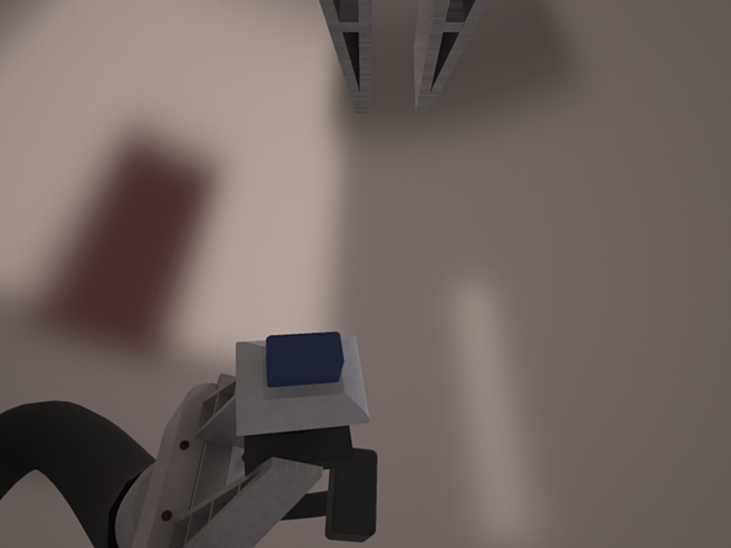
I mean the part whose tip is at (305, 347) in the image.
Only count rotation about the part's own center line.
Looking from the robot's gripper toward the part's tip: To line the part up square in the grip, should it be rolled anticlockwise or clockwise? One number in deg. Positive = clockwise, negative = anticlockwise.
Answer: -11
